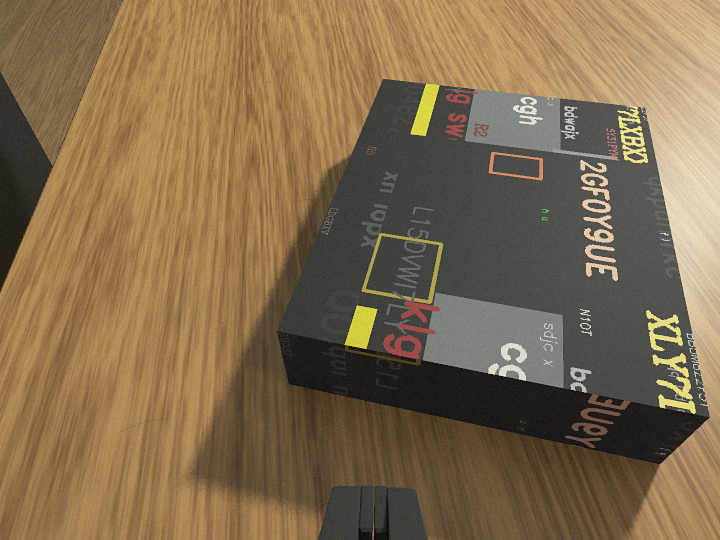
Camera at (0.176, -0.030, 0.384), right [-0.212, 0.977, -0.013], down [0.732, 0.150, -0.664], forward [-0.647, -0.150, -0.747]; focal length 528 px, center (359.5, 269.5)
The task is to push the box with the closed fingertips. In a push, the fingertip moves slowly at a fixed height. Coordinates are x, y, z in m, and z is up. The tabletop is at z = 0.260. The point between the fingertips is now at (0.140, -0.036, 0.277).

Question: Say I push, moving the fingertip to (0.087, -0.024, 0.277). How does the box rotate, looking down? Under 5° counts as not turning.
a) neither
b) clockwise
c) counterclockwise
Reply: a
